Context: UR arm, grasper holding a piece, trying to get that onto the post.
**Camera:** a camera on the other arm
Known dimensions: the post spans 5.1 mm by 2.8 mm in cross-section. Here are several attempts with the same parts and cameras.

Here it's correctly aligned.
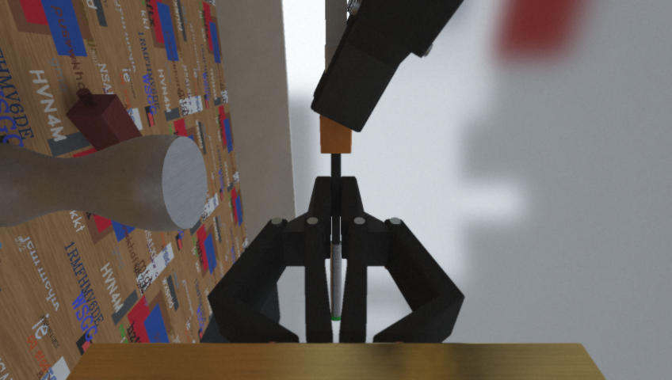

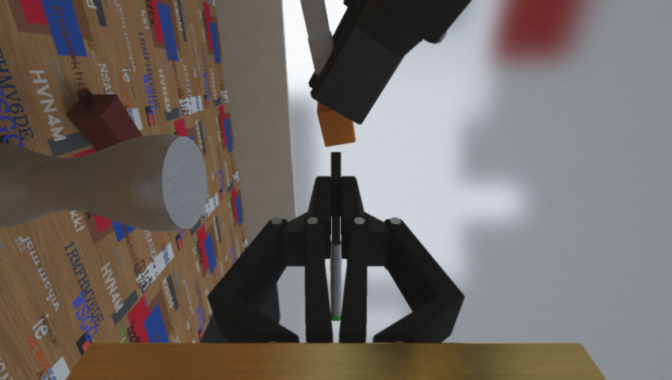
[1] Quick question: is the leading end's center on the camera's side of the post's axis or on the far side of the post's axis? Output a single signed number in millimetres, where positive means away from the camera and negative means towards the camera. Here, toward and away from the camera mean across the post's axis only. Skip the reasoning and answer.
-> 0.1
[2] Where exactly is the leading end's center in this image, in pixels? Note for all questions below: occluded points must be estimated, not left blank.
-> [340, 138]
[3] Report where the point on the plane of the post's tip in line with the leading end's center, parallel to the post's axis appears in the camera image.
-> [340, 152]

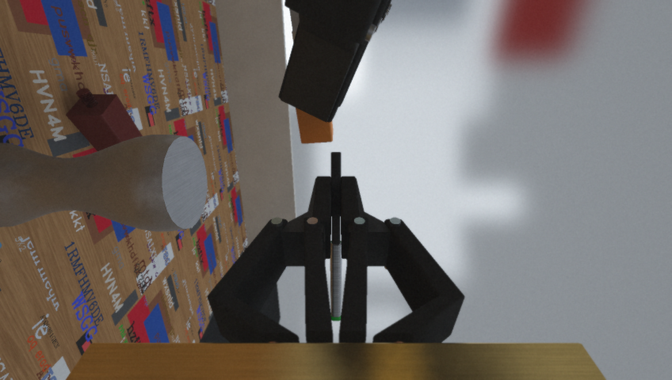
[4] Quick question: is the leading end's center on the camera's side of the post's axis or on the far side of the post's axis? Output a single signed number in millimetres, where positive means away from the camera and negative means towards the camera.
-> -0.2
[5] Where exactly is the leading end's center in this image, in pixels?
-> [317, 137]
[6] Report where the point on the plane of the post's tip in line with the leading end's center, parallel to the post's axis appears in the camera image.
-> [318, 153]
